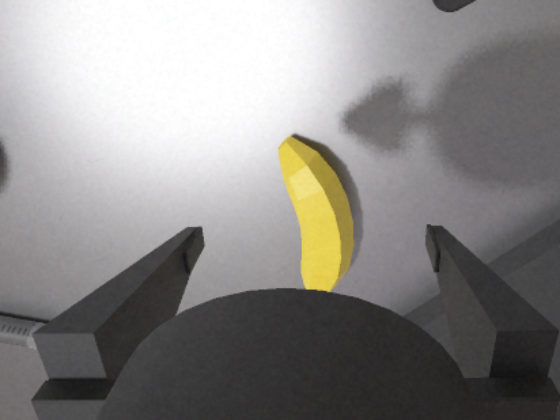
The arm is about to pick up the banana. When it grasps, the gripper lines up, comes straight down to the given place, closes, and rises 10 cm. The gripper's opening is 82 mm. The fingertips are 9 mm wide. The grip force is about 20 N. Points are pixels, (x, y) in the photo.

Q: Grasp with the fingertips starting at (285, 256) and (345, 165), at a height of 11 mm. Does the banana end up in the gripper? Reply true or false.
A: true
